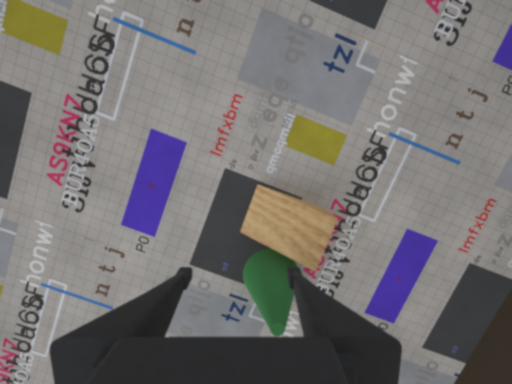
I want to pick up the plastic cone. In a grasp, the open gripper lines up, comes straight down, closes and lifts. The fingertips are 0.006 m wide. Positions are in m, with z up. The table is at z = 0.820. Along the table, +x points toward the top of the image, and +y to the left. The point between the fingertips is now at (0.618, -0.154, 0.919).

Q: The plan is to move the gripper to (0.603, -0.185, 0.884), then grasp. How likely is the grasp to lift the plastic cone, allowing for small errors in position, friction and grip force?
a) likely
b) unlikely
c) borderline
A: b
